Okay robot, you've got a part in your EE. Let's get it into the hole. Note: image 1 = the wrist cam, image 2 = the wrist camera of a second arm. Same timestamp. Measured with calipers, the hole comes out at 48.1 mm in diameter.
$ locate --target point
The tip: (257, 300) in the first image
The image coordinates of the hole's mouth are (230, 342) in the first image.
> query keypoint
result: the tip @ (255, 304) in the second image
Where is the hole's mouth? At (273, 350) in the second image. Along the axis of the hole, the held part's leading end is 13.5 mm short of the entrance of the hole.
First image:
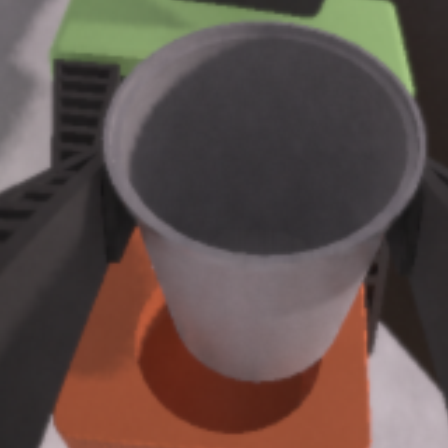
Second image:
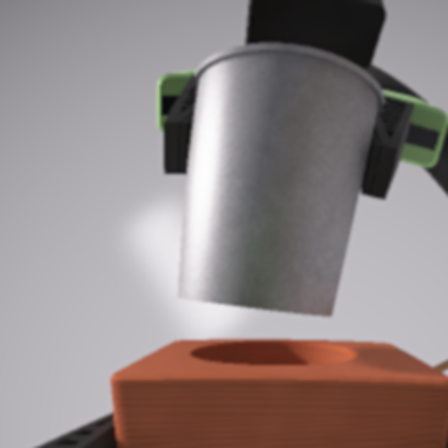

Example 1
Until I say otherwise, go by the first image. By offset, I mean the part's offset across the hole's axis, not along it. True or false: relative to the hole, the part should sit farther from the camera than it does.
False
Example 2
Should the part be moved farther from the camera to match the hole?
No
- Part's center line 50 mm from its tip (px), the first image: (263, 172)
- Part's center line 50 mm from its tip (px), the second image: (281, 130)
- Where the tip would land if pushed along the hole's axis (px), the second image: (254, 353)
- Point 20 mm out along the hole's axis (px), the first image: (239, 309)
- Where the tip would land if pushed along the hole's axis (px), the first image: (250, 322)
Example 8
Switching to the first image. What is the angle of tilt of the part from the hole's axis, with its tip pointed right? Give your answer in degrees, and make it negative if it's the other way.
7
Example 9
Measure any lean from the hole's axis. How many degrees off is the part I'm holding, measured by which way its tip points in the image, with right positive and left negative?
7°
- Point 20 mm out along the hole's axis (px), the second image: (274, 281)
